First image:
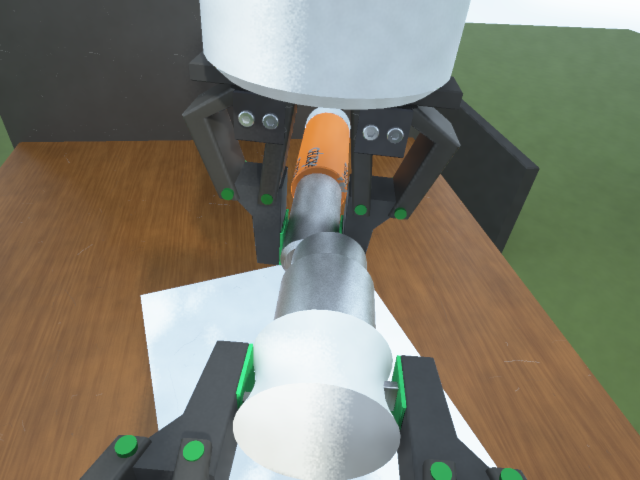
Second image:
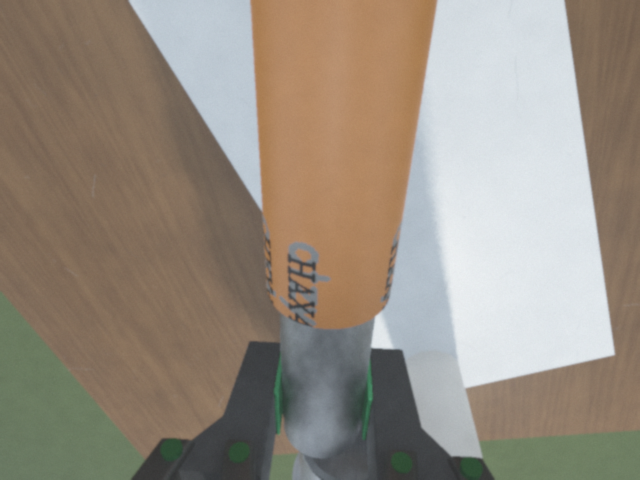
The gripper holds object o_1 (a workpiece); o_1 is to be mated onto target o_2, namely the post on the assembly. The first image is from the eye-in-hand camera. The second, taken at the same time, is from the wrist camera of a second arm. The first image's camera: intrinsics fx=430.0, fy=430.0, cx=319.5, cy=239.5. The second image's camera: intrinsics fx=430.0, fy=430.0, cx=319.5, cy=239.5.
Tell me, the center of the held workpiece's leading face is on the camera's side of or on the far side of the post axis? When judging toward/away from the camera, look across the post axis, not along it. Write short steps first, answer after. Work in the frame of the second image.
The second image: leading end at [348, 439], post at [321, 424]
The first image: leading end at [329, 262], post at [308, 264]
Let g be the gap along the axis, d the offset away from the second image's camera, and s the offset to the right in the second image
s ≈ 8.6 mm
In the second image it looks 3.8 mm out along the axis: 0.53 g - 0.85 d + 0.05 s = 3.8
In the first image it looks -2.1 mm out along the axis: 0.67 g + 0.74 d - 0.07 s = -2.1
Solving: g = 1.3 mm, d = -3.2 mm
Answer: camera's side
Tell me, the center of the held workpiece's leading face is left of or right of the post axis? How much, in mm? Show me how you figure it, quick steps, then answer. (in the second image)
Leading end at [348, 439], post at [321, 424]
Gap along the axis ≈ 1.4 mm
Pushed straight on, it lands at [349, 437]
Its miss has a component of 28.6 px right
Scale that way ≈ 3.31 px/mm
Offset = 28.6 / 3.31 = 8.6 mm
Answer: 8.6 mm right
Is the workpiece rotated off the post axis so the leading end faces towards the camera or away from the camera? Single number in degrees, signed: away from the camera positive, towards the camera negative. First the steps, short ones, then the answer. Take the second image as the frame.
Leading end at [348, 439]
10 mm back along its center line: [347, 460]
If it were straight, that would be at [346, 457]
The difference has a component of 2.7 px towards the camera
At about 3.14 px/mm, that's 2.7 / 3.14 = 0.9 mm
Its rear end leans asin(0.9 / 10) = 5° that way, so its leading end points away from the camera
Answer: 5
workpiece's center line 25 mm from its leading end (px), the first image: [326, 305]
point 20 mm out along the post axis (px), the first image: [302, 300]
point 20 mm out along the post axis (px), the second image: [319, 458]
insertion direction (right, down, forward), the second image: [0.03, -0.82, -0.57]
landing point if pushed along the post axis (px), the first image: [329, 260]
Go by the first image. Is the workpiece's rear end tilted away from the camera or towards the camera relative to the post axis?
towards
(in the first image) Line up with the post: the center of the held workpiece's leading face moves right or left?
left
